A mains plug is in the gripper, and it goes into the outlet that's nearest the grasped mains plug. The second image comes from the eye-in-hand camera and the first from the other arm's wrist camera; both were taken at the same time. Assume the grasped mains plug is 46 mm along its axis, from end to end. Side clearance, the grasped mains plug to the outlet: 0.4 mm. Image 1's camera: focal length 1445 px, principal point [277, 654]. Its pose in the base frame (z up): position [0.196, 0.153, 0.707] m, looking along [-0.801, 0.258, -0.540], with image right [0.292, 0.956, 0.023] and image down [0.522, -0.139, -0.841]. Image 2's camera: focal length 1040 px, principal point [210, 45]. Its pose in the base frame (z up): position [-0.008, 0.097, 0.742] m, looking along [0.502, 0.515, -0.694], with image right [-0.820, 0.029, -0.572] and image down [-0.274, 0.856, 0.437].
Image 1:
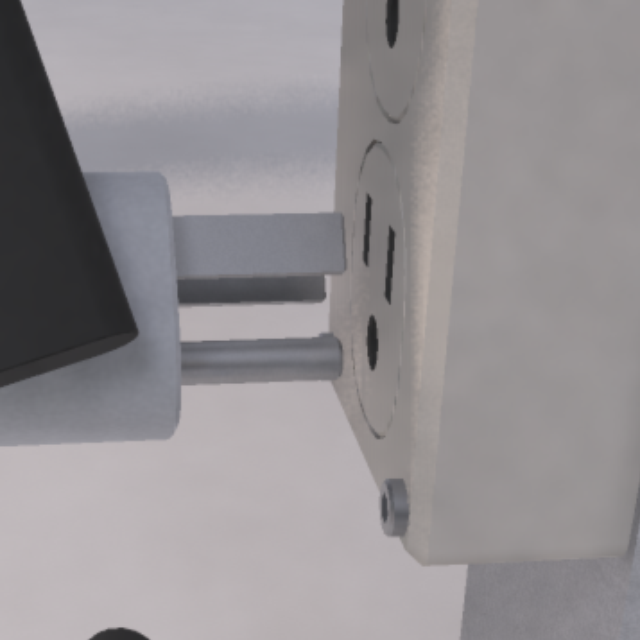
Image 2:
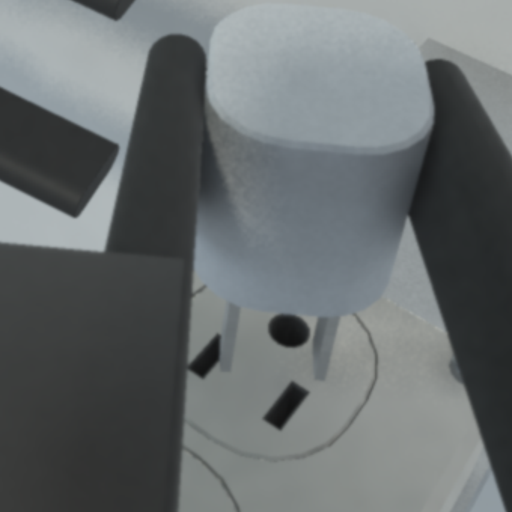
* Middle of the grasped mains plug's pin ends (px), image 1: [336, 305]
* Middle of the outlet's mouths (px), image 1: [375, 292]
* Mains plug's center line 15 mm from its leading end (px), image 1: [203, 309]
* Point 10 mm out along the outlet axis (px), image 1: [287, 294]
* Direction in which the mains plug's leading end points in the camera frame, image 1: [0.99, -0.06, 0.14]
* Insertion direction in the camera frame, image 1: [0.99, -0.05, 0.13]
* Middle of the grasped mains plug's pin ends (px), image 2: [271, 328]
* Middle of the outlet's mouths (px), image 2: [267, 356]
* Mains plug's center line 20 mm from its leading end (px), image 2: [290, 227]
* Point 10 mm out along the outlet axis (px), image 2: [277, 310]
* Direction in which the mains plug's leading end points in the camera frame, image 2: [-0.09, 0.81, 0.58]
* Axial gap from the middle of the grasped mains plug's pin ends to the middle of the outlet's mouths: 4.5 mm
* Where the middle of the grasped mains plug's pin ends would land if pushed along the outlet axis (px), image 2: [267, 348]
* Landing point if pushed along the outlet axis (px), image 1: [376, 304]

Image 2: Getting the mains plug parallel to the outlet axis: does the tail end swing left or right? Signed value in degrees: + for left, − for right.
-1

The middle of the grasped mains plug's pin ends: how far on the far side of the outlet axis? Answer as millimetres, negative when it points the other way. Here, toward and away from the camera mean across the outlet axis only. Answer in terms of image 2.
1.3

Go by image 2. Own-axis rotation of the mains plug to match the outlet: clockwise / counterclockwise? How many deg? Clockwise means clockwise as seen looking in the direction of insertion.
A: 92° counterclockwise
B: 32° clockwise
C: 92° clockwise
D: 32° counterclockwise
B

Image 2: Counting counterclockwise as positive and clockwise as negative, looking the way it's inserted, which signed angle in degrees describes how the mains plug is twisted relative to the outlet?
32°
